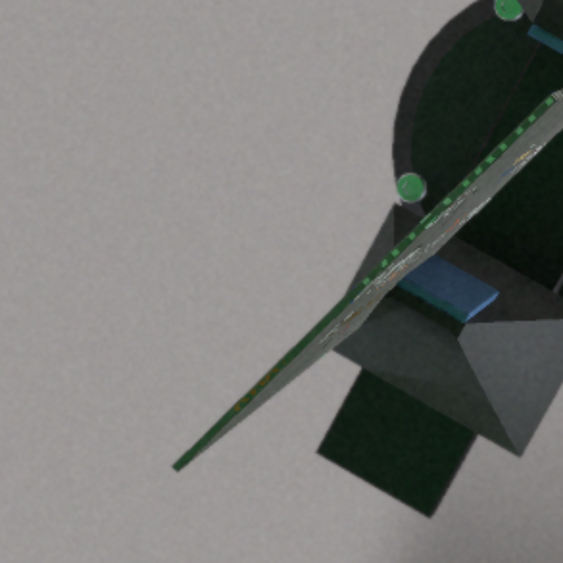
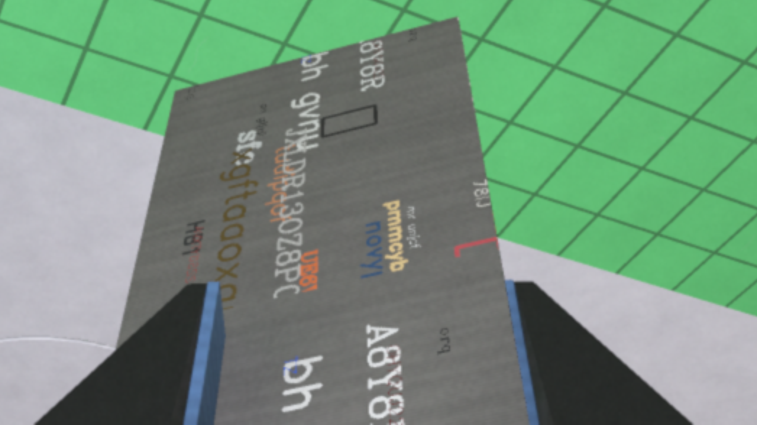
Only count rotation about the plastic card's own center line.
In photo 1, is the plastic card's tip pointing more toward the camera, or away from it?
Toward

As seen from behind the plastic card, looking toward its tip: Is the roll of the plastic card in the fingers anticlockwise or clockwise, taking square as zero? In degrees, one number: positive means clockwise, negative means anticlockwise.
-16.8

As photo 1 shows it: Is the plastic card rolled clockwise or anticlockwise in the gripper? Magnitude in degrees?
16.8° clockwise

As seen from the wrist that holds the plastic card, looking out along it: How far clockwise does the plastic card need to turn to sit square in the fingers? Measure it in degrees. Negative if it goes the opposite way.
16.8
